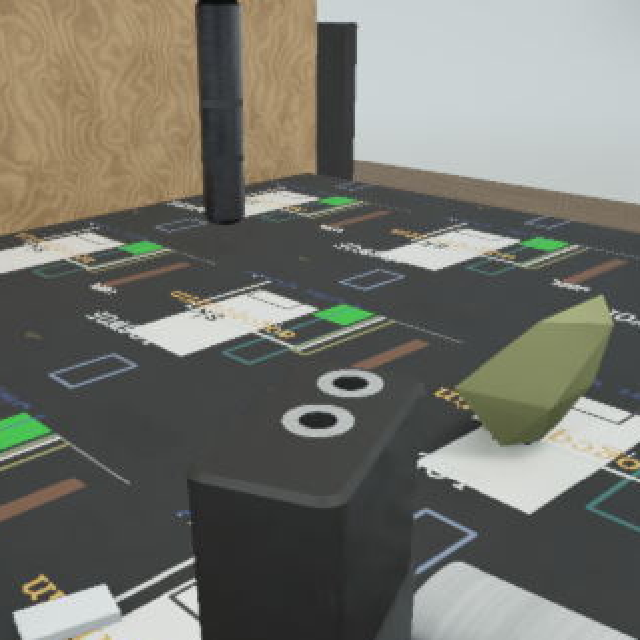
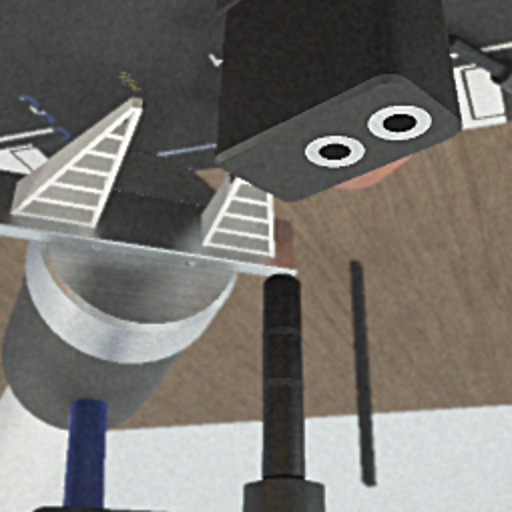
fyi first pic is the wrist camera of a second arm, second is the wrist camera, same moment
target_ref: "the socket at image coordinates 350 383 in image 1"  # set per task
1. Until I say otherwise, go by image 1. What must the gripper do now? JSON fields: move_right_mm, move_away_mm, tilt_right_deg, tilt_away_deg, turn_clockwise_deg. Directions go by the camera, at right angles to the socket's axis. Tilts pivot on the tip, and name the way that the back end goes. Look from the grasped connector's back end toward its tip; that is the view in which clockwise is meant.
{"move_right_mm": 20.7, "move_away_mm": 8.8, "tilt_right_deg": -1, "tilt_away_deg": 0, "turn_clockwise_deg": 0}

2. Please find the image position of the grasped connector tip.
(225, 221)

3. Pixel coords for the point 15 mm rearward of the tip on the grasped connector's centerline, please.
(221, 116)

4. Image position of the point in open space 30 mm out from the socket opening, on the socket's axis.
(355, 214)

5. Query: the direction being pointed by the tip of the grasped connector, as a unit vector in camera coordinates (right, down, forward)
[0.01, 0.86, 0.51]

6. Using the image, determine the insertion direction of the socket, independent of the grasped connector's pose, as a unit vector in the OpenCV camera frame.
[0.02, 0.86, 0.51]

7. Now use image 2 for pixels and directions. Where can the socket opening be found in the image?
(399, 123)

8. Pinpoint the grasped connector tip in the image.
(281, 278)

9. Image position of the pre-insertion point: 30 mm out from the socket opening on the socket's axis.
(416, 273)

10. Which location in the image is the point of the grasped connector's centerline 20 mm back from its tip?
(283, 408)

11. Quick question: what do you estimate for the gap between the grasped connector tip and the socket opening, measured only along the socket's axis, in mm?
31.4

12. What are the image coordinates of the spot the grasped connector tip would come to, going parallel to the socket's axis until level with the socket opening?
(283, 120)

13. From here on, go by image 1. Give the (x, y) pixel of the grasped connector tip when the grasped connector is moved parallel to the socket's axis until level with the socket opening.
(234, 405)
